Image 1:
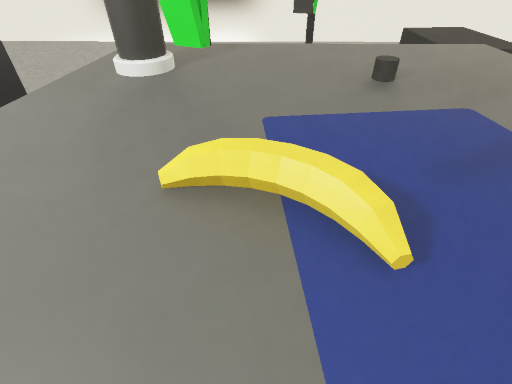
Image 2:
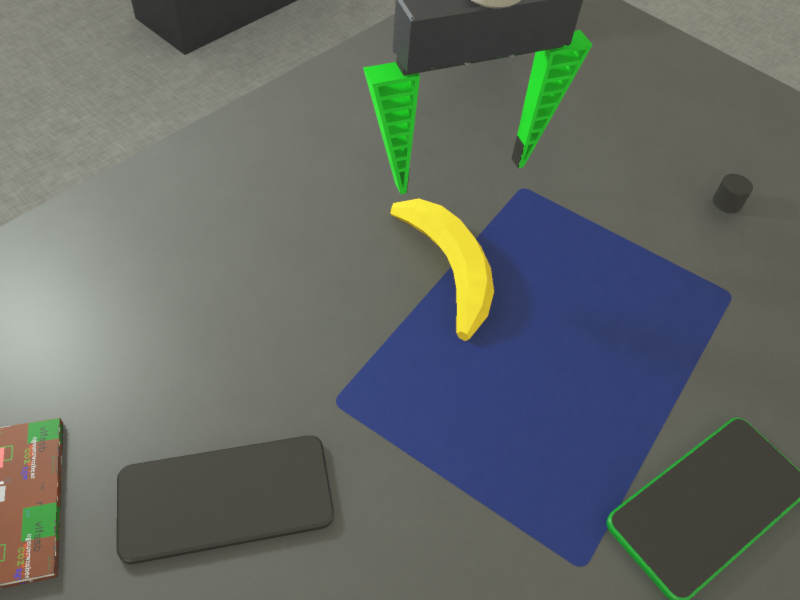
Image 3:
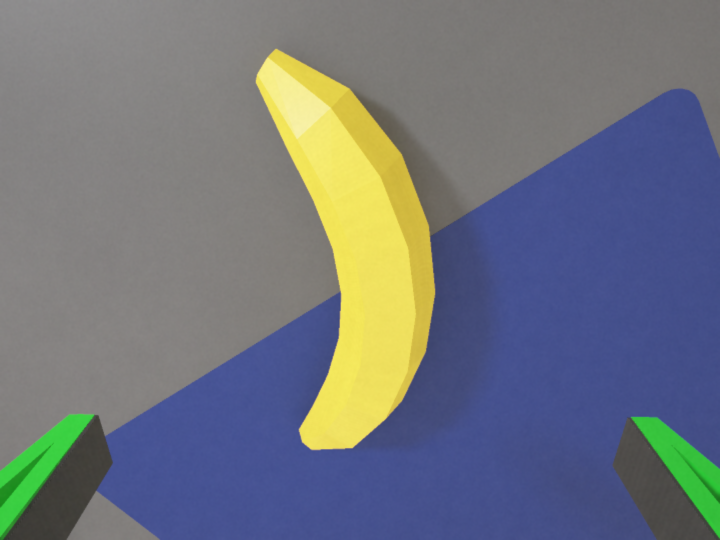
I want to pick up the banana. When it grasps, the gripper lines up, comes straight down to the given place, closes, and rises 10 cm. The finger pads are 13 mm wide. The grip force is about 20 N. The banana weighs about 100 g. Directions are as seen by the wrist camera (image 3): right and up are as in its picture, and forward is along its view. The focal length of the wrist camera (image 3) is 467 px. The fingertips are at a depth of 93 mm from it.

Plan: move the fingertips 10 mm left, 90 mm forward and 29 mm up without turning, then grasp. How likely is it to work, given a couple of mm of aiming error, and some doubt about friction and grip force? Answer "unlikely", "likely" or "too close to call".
likely

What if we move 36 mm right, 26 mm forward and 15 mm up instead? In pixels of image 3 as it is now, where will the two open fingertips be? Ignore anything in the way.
(303, 344) and (703, 345)

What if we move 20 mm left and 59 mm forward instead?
(143, 372) and (456, 373)

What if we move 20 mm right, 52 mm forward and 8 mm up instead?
(260, 353) and (590, 354)

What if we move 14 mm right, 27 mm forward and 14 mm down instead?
(218, 456) and (617, 458)

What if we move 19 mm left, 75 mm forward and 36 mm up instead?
(166, 263) and (450, 264)

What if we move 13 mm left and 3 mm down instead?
(42, 456) and (554, 459)

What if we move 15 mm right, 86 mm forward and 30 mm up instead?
(267, 280) and (534, 281)

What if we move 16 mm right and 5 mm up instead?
(187, 415) and (700, 417)
